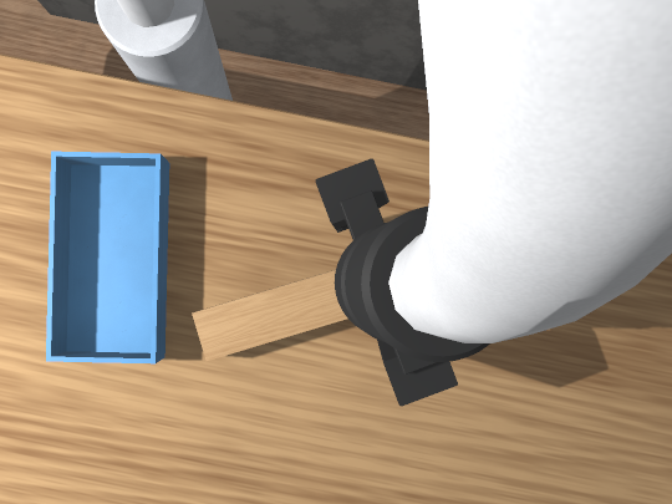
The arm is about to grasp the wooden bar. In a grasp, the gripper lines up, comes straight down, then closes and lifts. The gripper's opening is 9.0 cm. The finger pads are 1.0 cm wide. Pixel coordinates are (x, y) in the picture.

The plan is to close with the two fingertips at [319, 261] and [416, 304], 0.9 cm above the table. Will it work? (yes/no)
no
